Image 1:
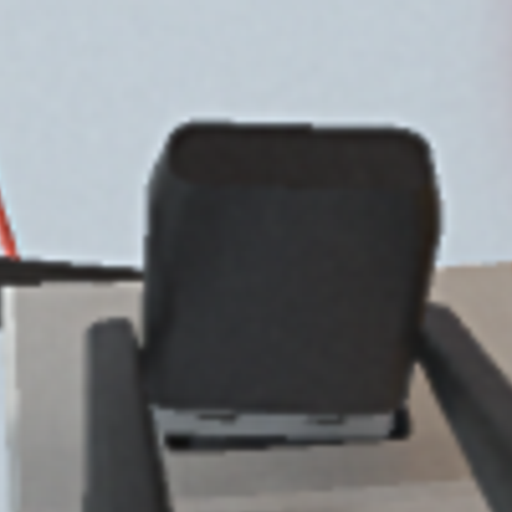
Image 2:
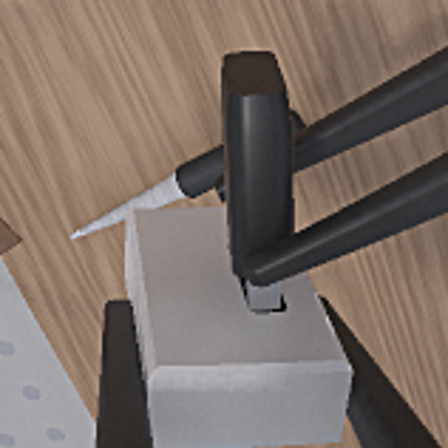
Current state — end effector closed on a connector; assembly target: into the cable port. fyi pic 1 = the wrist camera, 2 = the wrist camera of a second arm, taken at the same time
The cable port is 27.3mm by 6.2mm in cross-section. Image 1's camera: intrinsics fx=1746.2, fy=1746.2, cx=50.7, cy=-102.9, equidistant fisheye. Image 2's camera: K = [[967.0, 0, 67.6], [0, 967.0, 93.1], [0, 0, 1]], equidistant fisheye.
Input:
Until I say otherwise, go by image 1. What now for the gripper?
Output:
Tilt the connector's rear end 6 degrees closer to the camera, pivoting on its leading end. Turn it 6 degrees counterclockwise, as seen from its rear end. Move the connector 2.2 mm right and 0.8 mm farther from the camera. Then slide it straight in.

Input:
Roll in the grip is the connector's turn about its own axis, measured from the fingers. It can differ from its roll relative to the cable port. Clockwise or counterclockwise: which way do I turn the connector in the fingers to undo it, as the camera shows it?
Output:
counterclockwise

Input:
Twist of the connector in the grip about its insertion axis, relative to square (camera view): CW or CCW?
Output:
CW
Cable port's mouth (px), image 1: (287, 422)
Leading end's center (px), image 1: (268, 417)
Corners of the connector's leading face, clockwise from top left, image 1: (148, 394), (386, 401), (390, 439), (146, 433)
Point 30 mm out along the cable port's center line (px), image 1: (318, 250)
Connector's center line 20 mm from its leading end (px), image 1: (284, 292)
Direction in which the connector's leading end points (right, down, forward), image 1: [0.00, 0.84, 0.54]
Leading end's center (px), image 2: (259, 273)
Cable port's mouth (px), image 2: (255, 274)
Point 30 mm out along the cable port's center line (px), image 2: (267, 122)
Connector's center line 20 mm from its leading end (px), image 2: (256, 173)
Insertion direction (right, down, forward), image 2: [0.00, 0.95, 0.30]
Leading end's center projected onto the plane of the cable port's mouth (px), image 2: (259, 280)
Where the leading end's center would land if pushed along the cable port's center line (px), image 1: (267, 425)

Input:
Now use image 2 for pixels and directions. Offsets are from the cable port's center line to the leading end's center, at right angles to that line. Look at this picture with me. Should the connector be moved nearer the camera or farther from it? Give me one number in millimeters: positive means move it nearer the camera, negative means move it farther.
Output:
-2.2 mm

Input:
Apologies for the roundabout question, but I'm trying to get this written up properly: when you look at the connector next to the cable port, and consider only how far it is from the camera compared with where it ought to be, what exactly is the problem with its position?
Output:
It's too close to the camera

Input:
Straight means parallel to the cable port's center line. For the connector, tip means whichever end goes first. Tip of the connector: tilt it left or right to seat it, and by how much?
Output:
Left by 6°
